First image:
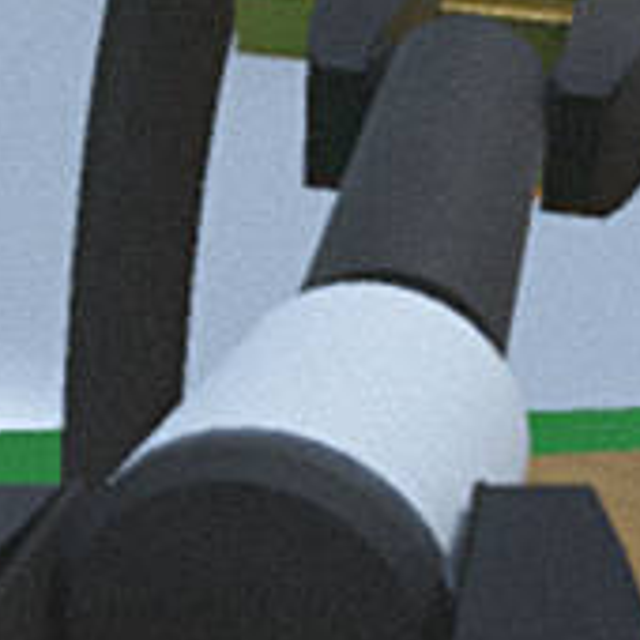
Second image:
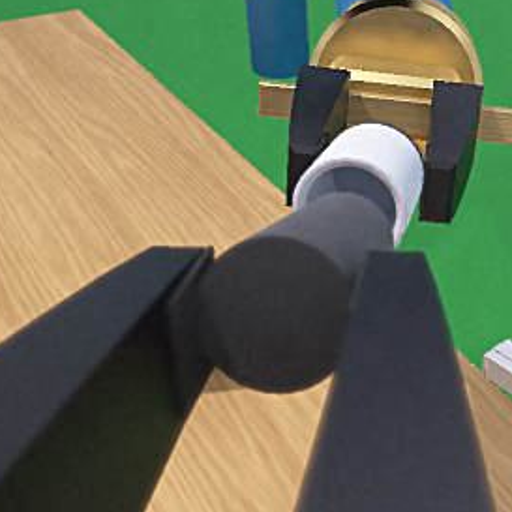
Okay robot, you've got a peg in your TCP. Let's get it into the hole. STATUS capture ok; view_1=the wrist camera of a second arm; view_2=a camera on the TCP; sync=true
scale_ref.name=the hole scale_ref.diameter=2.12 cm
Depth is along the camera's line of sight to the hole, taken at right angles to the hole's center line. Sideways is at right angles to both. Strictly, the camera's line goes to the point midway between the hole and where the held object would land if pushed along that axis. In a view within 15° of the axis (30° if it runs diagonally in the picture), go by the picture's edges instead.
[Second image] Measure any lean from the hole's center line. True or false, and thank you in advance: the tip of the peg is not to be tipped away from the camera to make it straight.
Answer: True

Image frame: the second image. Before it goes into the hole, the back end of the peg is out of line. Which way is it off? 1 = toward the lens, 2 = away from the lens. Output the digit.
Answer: 1

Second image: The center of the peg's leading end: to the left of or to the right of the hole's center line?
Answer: Right

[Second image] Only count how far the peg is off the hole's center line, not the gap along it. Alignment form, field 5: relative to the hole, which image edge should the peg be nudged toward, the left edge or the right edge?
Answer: Left edge
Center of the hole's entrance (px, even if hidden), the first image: (374, 434)
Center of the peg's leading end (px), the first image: (391, 368)
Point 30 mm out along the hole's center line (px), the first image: (440, 325)
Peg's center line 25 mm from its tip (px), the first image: (426, 244)
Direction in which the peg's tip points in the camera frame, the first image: [-0.05, 0.60, -0.80]
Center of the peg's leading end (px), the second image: (343, 243)
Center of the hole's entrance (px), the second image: (349, 213)
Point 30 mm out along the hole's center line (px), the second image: (318, 262)
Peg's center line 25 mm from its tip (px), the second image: (324, 263)
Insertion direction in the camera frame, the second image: [0.11, -0.38, 0.92]
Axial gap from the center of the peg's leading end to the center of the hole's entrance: 17.5 mm
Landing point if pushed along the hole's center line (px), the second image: (359, 215)
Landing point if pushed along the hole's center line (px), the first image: (347, 436)

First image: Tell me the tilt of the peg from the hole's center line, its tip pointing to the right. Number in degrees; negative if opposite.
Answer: +3

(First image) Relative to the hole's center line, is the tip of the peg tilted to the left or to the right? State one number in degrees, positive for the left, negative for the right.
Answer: -3
